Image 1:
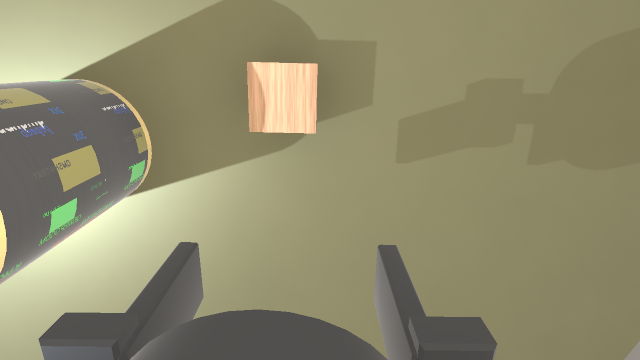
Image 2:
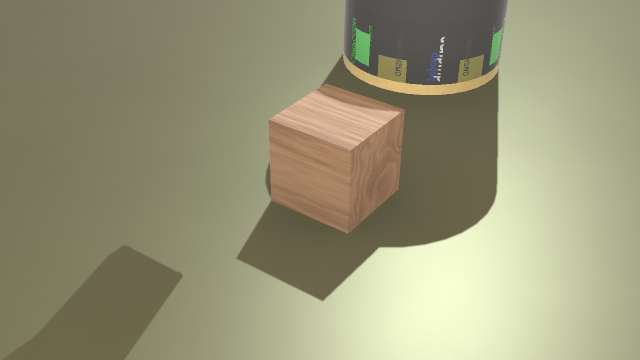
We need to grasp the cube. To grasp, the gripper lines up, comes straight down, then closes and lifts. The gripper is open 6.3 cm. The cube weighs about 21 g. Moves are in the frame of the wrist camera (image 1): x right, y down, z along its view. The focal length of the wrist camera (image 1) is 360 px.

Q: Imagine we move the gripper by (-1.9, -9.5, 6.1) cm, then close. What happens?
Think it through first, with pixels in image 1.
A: Open fingertips: (204, 62) and (322, 64)
Their height above the table: 0.7 cm
Way in: clear.
The fingers overlap it by 2.6 cm from their tips.
Width at the pads: 3.3 cm
Once gripped, the pads press on it head-on.
Weight: about 21 g
Center of mass: (285, 95), 1.3 cm horizontally from the middle of where it's gripped
The pads can hold that.
Answer: It's held firmly, and lifts cleanly.

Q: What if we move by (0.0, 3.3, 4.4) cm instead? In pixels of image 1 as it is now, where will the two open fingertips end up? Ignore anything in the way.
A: (232, 314) and (361, 315)

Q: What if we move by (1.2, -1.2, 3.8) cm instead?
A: (255, 223) and (388, 224)

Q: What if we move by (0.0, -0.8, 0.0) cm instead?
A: (202, 247) and (374, 249)

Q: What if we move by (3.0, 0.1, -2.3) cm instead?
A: (278, 289) and (485, 291)

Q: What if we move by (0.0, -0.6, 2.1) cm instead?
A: (218, 243) and (367, 245)

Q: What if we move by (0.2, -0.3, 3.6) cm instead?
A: (232, 242) and (367, 244)

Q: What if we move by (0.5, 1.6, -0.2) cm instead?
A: (215, 314) and (389, 316)
